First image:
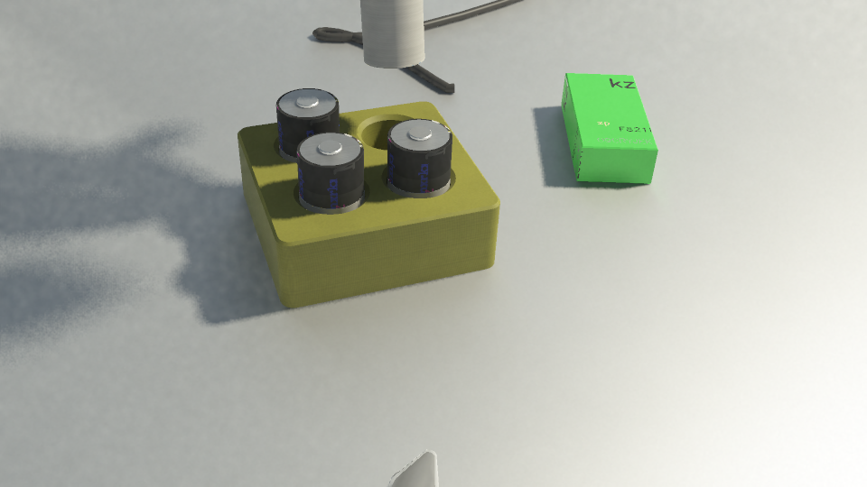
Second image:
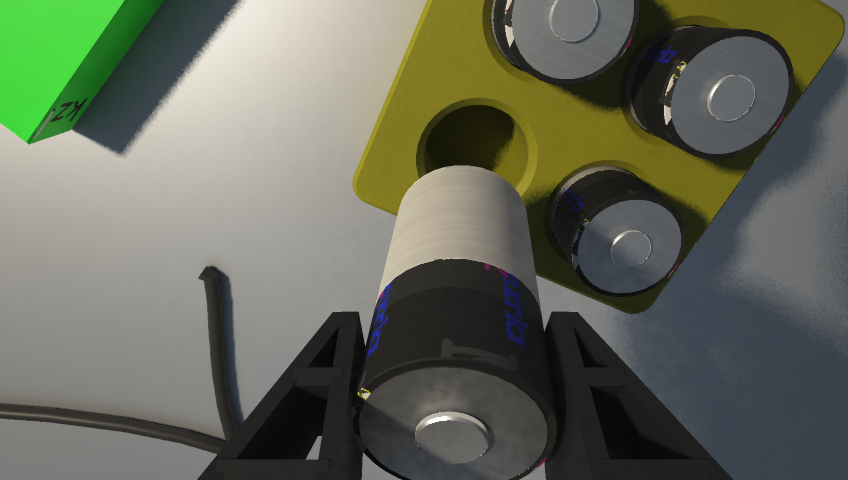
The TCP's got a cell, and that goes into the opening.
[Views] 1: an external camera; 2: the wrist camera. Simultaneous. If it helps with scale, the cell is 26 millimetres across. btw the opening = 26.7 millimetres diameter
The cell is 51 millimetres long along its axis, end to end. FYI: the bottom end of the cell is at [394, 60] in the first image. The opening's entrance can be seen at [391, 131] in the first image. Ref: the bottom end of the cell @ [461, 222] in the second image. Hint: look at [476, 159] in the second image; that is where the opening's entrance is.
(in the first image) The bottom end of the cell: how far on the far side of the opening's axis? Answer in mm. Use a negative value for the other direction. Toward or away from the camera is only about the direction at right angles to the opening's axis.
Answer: 7

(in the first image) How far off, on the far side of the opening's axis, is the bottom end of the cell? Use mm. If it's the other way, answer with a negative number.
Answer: 7

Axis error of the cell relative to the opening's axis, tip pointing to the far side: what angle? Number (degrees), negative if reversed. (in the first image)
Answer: -11

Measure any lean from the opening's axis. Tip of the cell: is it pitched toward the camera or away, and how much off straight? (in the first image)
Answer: Toward, 11°

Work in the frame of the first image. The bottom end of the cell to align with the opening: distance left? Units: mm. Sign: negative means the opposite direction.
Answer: 1

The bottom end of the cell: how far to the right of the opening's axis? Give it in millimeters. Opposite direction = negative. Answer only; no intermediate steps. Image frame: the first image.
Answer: 1

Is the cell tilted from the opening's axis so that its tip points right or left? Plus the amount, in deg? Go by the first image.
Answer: 3° right

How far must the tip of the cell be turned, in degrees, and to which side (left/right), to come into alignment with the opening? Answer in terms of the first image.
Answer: 3 degrees, left
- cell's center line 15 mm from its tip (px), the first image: [392, 25]
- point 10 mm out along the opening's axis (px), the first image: [391, 111]
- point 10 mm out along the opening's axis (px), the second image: [480, 170]
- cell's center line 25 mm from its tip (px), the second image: [458, 303]
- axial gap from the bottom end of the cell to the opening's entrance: 31 mm
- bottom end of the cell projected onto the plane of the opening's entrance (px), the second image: [453, 178]
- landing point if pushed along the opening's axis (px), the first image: [393, 123]
